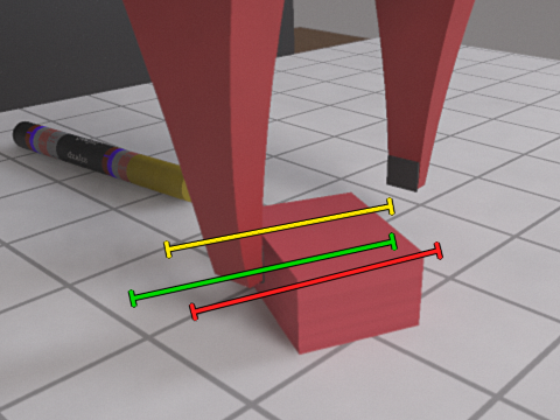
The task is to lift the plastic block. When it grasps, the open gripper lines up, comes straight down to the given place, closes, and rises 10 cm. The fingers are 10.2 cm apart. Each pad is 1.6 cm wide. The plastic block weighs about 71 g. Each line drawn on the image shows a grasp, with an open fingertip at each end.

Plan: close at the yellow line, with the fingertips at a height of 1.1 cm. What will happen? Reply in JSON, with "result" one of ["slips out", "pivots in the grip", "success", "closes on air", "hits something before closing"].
{"result": "closes on air"}
